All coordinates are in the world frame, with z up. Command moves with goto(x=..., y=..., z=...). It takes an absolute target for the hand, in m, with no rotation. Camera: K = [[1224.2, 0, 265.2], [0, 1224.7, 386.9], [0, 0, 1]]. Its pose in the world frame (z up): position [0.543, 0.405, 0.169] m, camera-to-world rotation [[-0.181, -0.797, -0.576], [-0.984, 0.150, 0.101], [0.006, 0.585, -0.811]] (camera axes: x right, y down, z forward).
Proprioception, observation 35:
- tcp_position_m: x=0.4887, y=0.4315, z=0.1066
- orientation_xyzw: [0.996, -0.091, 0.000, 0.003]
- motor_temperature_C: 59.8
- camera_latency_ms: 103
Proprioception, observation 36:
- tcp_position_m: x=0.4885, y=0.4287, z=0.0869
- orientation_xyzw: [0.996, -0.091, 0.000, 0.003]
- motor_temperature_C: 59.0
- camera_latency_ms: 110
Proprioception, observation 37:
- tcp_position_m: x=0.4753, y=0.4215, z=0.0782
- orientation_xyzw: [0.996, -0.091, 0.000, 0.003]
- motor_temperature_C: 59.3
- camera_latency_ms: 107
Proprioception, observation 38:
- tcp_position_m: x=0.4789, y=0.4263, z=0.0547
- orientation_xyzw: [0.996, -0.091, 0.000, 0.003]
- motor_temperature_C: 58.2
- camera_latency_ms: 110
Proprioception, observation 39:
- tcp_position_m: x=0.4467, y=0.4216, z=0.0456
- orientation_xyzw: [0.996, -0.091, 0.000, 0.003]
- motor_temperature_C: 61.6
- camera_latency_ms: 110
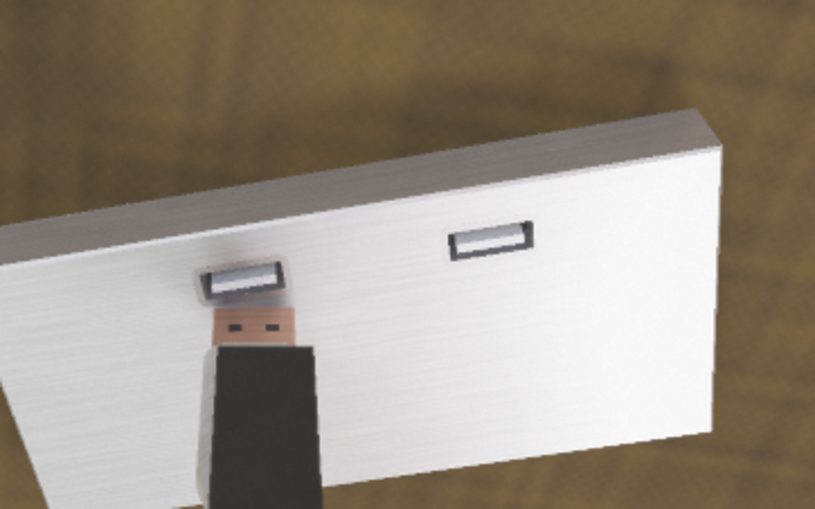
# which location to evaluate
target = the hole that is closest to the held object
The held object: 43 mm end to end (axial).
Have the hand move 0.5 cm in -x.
goto(x=0.4417, y=0.4216, z=0.0456)

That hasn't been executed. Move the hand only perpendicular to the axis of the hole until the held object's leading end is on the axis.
goto(x=0.4526, y=0.4222, z=0.0456)

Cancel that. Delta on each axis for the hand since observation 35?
x=-0.0420, y=-0.0099, z=-0.0610
